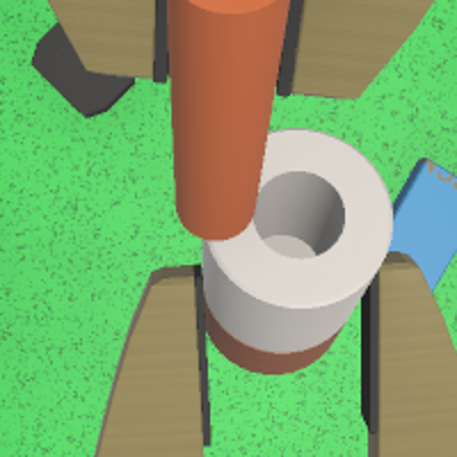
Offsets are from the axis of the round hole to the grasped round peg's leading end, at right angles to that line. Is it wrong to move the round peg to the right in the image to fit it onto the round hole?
No
